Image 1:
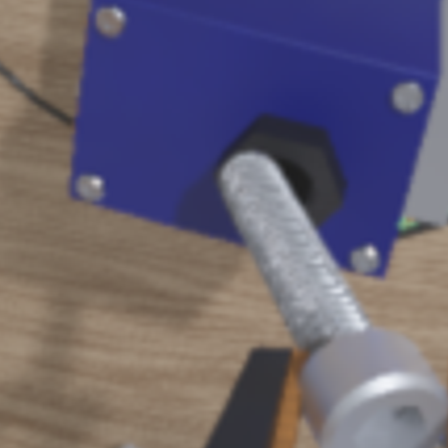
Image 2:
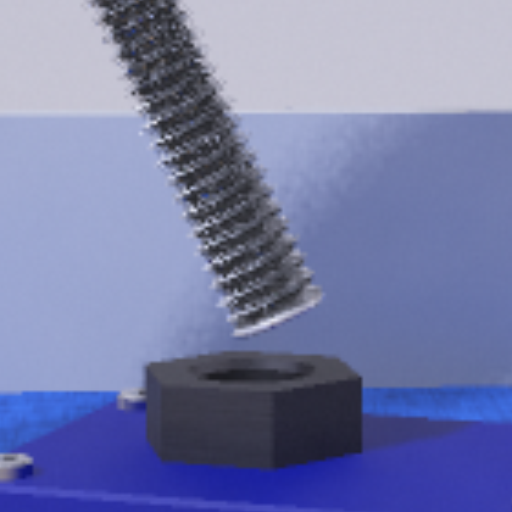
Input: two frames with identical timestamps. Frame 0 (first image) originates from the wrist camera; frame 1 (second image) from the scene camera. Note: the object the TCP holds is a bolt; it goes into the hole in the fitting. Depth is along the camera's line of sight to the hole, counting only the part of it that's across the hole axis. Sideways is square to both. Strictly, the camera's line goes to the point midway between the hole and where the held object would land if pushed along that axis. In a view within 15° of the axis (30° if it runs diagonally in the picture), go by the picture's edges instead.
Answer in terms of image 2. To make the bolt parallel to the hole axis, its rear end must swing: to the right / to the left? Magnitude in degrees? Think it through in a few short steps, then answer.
Tip at [280, 318]
30 mm back along its center line: [172, 81]
If it were straight, that would be at [279, 58]
The difference has a component of 107.1 px to the left
At about 8.76 px/mm, that's 107.1 / 8.76 = 12.2 mm
Its rear end leans asin(12.2 / 30) = 24° that way, so its tip points to the right
Final answer: right, 24°
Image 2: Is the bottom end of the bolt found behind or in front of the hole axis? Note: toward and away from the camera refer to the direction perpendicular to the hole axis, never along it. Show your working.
Image 2: tip at [280, 318], hole at [251, 370]
Image 1: tip at [248, 178], hole at [277, 189]
Let g be the gap along the axis, d the offset away from image 2's camera, and s the offset to the right in image 2
s ≈ 3.4 mm
In image 2 it looks 6.0 mm out along the axis: 0.98 g + 0.18 d = 6.0
In image 1 it looks -0.3 mm out along the axis: 0.52 g + 0.78 d + 0.36 s = -0.3
Solving: g = 7.4 mm, d = -6.9 mm
Final answer: in front
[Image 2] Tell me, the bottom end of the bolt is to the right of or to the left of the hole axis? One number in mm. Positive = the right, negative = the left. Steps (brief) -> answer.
Tip at [280, 318], hole at [251, 370]
Gap along the axis ≈ 7.4 mm
Pushed straight in, it lands at [280, 381]
Its miss has a component of 28.9 px to the right
Scale that way ≈ 8.44 px/mm
Offset = 28.9 / 8.44 = 3.4 mm
Final answer: +3.4
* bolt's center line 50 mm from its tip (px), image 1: [326, 321]
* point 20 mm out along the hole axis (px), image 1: [260, 242]
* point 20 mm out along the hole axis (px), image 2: [250, 203]
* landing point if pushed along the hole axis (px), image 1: [255, 161]
